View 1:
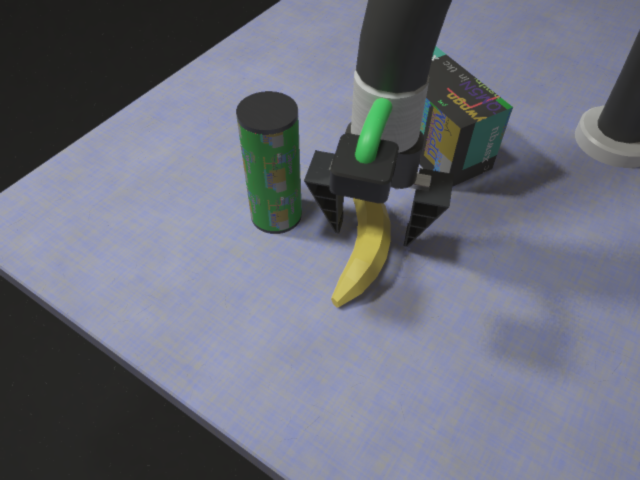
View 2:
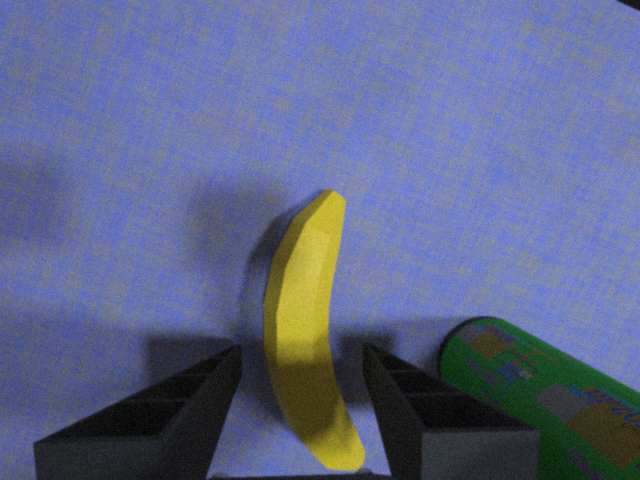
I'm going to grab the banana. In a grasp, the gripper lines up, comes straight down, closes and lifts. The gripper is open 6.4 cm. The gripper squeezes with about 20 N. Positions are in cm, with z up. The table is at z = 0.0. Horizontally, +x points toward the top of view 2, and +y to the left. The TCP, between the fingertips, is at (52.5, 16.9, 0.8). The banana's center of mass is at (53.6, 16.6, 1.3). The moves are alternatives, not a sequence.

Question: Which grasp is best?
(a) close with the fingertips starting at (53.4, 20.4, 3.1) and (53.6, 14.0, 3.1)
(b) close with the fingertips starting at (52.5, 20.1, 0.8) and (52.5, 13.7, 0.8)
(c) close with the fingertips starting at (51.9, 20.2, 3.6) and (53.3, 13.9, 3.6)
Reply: (b)
